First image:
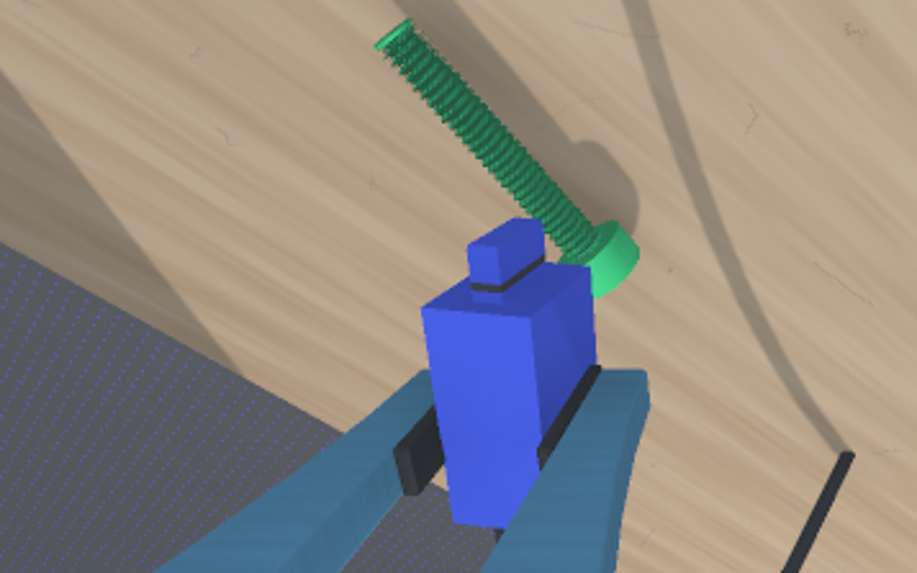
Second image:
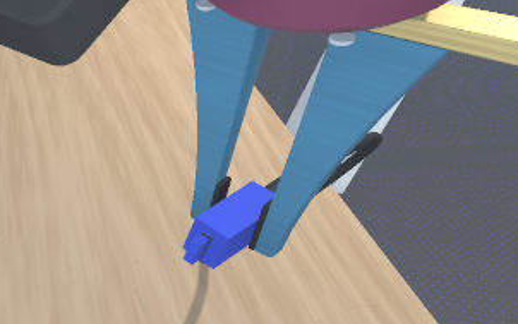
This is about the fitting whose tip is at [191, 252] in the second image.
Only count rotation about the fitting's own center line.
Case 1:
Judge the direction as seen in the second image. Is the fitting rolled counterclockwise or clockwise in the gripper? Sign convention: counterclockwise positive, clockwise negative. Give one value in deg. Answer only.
-6
